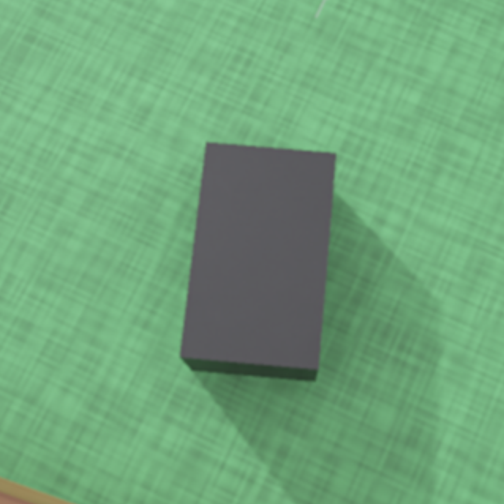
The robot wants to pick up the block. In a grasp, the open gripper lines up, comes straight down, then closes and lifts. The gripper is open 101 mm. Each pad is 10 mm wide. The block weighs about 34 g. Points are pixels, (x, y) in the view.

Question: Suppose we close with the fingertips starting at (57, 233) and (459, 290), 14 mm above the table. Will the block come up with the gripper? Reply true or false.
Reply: true
